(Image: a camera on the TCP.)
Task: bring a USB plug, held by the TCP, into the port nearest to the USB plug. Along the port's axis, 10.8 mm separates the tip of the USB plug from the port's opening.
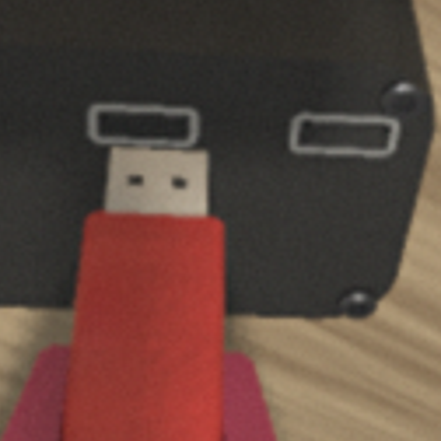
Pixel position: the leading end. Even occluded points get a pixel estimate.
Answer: [159, 161]
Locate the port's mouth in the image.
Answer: [143, 125]
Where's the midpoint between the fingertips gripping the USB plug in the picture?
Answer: [147, 358]
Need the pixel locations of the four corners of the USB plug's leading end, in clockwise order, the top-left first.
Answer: [111, 145], [207, 151], [205, 176], [111, 171]
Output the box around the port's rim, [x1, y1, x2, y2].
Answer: [96, 109, 191, 141]
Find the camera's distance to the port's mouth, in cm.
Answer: 15.7 cm
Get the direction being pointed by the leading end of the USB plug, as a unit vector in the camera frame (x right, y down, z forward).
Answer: [-0.01, -0.65, 0.76]
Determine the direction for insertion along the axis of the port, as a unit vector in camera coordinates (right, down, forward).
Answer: [-0.01, -0.65, 0.76]
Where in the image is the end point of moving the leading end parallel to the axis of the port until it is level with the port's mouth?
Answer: [162, 103]
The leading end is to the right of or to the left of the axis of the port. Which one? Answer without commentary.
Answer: Right
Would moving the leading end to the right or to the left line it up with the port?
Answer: Left
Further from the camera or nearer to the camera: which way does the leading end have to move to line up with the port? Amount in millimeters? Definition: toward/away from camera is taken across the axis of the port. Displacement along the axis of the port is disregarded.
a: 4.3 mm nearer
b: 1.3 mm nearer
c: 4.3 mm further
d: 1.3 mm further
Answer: c
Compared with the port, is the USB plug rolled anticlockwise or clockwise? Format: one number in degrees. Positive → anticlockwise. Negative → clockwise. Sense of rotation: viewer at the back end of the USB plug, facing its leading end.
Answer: -0.8
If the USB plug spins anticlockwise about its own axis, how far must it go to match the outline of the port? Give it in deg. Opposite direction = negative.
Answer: 0.8
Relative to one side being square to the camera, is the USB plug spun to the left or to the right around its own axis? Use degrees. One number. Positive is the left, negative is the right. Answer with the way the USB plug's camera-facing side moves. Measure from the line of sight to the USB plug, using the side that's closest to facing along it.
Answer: 0.0
